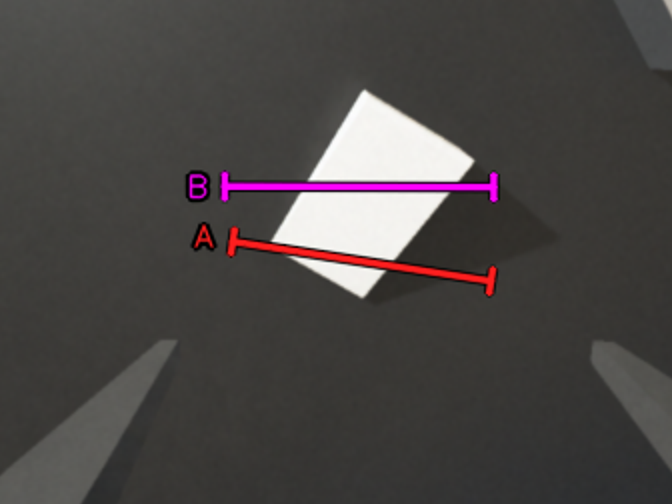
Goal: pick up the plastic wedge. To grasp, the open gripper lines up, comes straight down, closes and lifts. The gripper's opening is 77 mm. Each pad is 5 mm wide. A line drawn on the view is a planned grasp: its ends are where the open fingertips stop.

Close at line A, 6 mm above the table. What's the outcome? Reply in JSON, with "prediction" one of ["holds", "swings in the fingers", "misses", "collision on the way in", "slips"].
{"prediction": "slips"}
